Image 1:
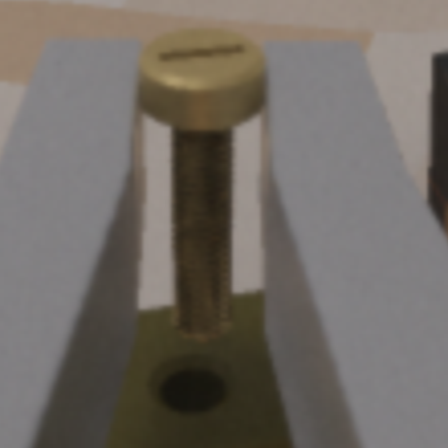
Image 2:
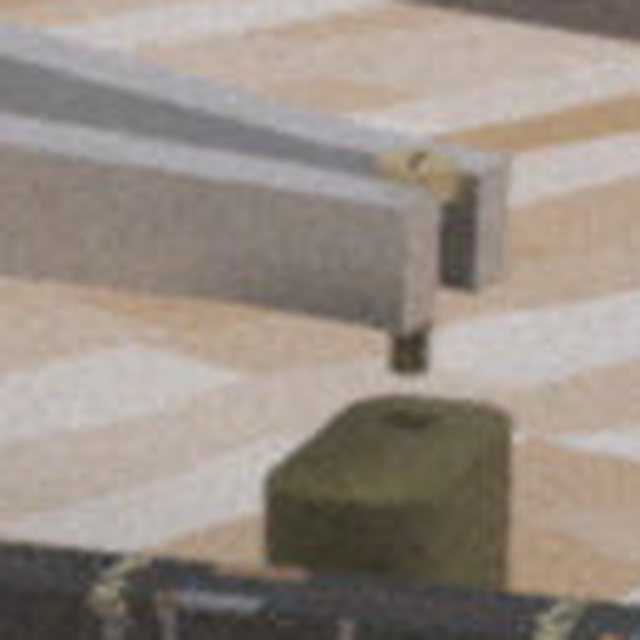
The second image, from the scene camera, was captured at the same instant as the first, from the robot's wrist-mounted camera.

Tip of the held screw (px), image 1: [202, 322]
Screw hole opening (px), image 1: [192, 382]
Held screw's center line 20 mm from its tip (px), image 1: [202, 149]
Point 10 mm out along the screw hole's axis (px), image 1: [186, 307]
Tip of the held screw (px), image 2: [408, 370]
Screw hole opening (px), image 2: [407, 418]
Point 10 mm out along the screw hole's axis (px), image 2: [408, 348]
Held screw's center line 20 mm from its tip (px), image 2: [414, 230]
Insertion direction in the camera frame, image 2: [0.01, 0.98, 0.21]
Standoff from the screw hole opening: 7.3 mm
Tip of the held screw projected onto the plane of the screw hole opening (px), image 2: [407, 421]
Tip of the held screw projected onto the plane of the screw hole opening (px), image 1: [206, 377]

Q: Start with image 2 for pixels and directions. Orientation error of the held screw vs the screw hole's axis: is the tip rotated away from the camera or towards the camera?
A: Away

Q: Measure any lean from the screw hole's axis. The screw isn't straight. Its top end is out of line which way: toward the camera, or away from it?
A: toward

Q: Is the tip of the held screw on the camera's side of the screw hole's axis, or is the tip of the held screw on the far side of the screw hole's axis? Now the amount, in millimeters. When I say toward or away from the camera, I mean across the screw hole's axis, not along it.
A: 1.6 mm to the camera's side

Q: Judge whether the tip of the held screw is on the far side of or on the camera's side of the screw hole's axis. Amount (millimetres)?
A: 1.6 mm to the camera's side

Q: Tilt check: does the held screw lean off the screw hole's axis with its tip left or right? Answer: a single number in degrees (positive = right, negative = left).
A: -1
